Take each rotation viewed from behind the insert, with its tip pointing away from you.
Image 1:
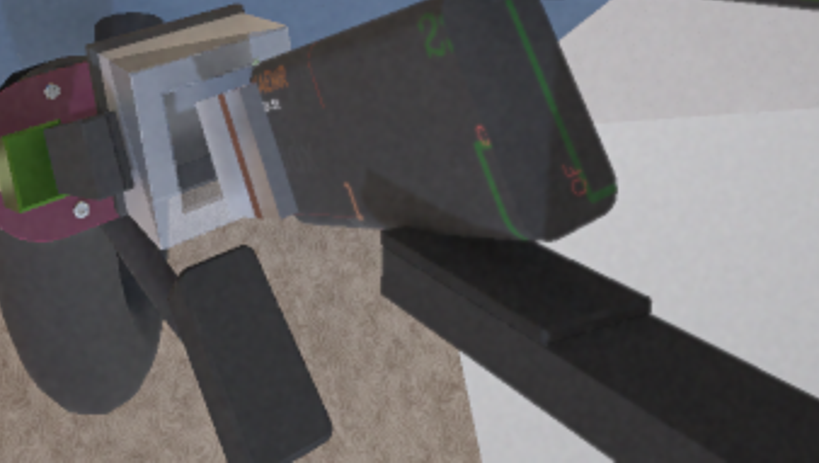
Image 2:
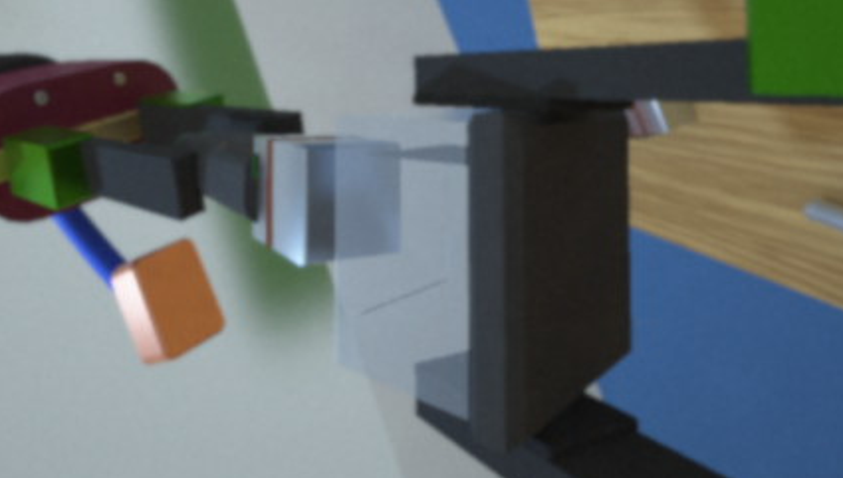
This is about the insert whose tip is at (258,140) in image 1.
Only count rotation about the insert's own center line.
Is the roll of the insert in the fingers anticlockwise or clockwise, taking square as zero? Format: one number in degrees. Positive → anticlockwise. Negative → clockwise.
14
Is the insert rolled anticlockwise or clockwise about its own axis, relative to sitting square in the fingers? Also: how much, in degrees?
Anticlockwise, 14°
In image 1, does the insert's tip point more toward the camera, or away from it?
Away
